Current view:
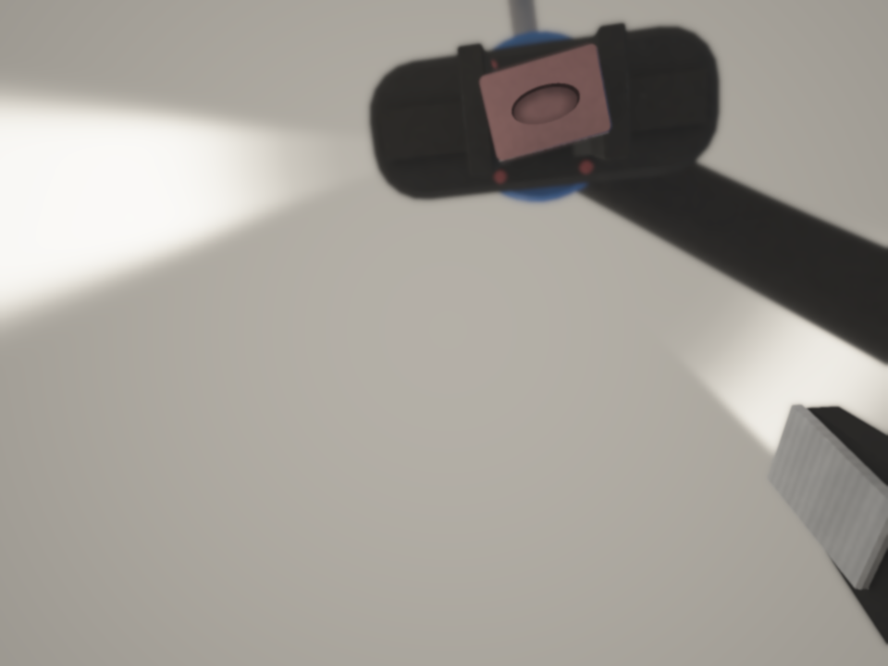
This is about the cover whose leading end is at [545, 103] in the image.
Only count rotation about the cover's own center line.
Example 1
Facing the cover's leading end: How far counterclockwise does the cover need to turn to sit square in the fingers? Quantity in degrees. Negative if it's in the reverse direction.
-8
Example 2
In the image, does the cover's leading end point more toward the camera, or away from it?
toward
